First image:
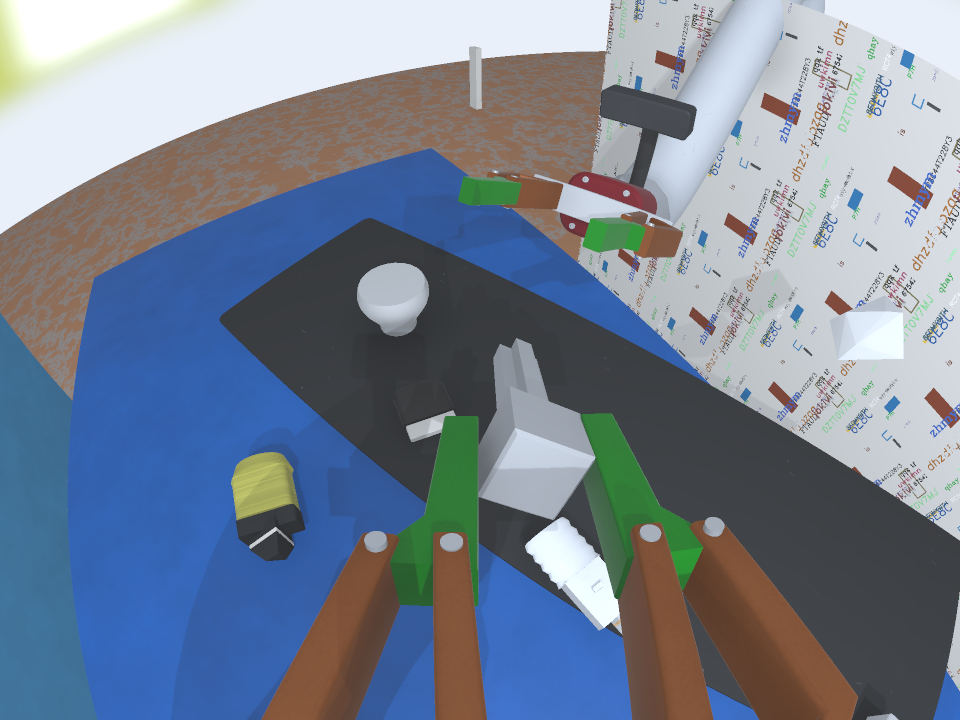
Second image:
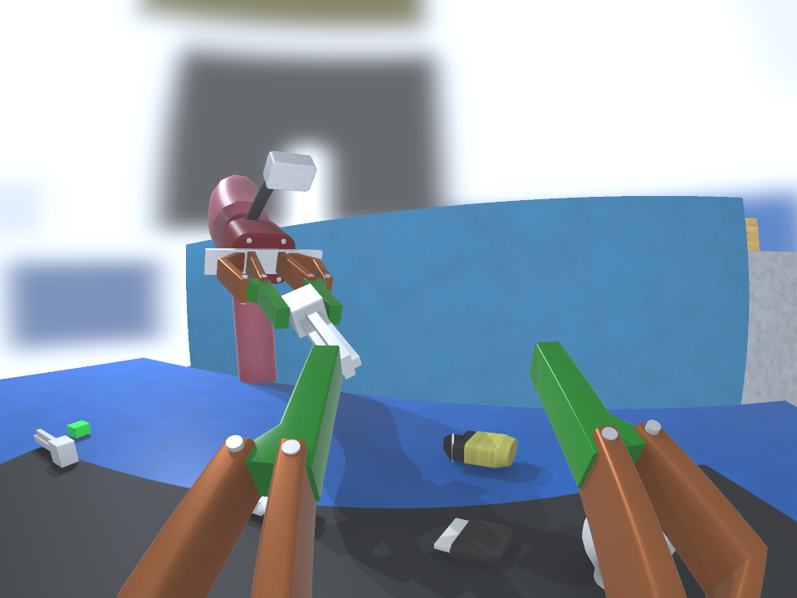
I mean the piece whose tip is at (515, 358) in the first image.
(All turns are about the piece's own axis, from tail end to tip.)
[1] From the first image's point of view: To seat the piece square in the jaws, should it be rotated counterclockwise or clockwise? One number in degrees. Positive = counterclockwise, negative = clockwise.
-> 24
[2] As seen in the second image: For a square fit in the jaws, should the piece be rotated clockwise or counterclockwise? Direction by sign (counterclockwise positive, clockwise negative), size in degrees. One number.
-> -24
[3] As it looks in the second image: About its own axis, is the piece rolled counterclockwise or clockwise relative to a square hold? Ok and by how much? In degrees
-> 24 degrees counterclockwise
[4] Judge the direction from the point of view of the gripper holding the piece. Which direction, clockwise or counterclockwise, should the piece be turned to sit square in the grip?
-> Counterclockwise
